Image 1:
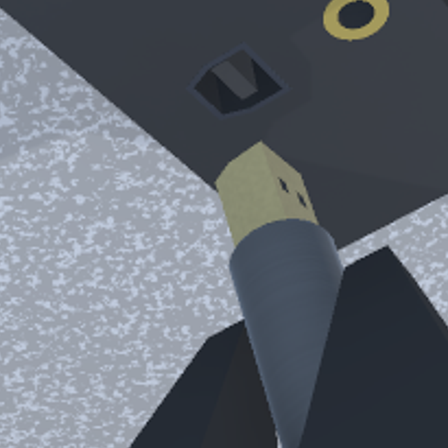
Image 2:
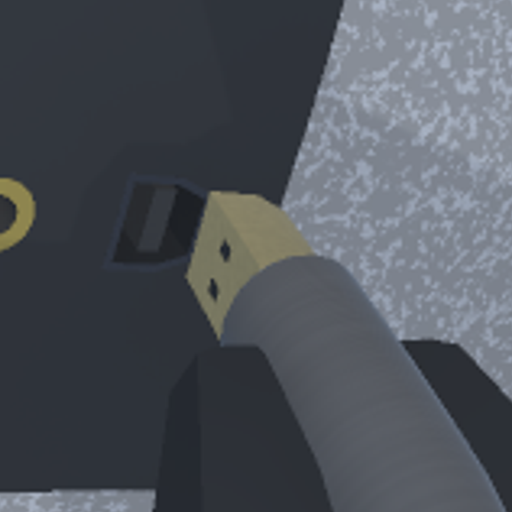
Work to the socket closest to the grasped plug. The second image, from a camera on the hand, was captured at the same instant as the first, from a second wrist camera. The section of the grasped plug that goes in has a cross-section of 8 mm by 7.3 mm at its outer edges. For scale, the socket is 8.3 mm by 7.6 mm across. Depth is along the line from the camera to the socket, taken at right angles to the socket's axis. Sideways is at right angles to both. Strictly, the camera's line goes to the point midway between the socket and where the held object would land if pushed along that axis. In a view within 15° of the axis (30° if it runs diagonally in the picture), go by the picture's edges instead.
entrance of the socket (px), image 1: (235, 85)
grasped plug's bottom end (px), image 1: (254, 174)
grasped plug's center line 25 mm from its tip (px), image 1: (311, 348)
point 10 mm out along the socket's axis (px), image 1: (247, 149)
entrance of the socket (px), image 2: (160, 225)
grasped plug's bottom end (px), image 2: (236, 236)
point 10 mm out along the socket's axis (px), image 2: (203, 288)
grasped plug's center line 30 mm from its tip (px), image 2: (382, 482)
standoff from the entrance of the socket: 9 mm
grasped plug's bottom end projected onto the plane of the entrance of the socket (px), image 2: (194, 180)
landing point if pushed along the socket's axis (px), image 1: (243, 115)

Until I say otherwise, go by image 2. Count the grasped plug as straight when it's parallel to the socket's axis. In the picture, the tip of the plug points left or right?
right

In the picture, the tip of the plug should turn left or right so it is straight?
left

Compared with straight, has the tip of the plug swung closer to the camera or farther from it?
farther

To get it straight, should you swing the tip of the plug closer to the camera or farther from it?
closer

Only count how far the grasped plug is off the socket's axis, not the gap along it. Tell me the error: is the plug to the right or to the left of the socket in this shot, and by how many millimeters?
To the right, 5 millimeters

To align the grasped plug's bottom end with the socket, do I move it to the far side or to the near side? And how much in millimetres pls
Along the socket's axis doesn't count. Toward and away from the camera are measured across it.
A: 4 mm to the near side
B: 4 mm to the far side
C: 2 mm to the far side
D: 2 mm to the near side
C
